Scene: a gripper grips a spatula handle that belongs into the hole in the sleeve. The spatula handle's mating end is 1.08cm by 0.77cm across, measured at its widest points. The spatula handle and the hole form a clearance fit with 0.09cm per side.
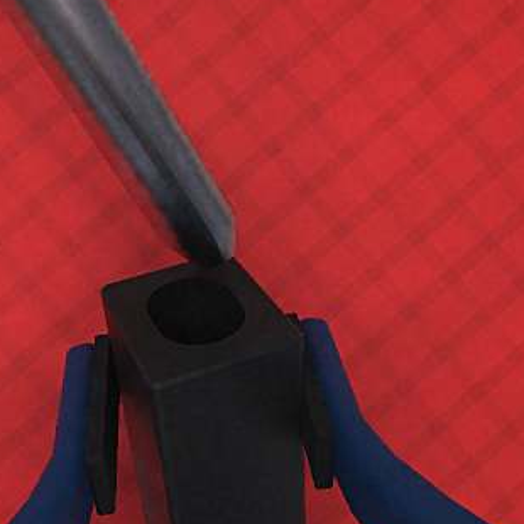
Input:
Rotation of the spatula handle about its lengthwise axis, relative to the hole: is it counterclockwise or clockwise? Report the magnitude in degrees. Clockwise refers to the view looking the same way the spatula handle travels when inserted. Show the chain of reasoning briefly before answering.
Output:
Across its leading end, its midline runs from x=202, y=266 to x=230, y=241
Matched to the hole, that would run from x=200, y=265 to x=232, y=242
So it's rolled about 15° counterclockwise
=> counterclockwise, 15°

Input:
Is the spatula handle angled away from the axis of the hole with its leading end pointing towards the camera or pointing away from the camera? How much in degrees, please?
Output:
towards, 5°

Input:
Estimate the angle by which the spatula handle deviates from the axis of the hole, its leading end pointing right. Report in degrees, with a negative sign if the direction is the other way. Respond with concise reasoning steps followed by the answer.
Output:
Leading end at x=216, y=254
20 mm back along its center line: x=119, y=105
If it were straight, that would be at x=201, y=83
The difference has a component of 84.8 px left
At about 9.85 px/mm, that's 84.8 / 9.85 = 8.6 mm
Its rear end leans asin(8.6 / 20) = 25° that way, so its leading end points right
=> +25

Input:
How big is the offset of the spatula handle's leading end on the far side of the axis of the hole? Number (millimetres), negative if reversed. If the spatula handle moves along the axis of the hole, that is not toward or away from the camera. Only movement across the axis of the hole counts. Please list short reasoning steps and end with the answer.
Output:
Leading end at x=216, y=254, hole at x=194, y=309
Gap along the axis ≈ 2.1 mm
Pushed straight in, it lands at x=217, y=269
Its miss has a component of 36.9 px away from the camera
Scale that way ≈ 4.97 px/mm
Offset = 36.9 / 4.97 = 7.4 mm
=> +7.4

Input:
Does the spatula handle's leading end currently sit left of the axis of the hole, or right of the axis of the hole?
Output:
right

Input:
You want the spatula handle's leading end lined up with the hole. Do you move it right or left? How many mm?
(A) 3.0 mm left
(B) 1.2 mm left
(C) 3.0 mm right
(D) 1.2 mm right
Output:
A

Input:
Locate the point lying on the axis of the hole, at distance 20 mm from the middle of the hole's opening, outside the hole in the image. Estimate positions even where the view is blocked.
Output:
x=175, y=133

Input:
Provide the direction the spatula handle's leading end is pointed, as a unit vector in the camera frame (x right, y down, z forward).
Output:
[0.51, 0.76, 0.41]

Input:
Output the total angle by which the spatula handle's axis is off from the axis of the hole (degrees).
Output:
26°
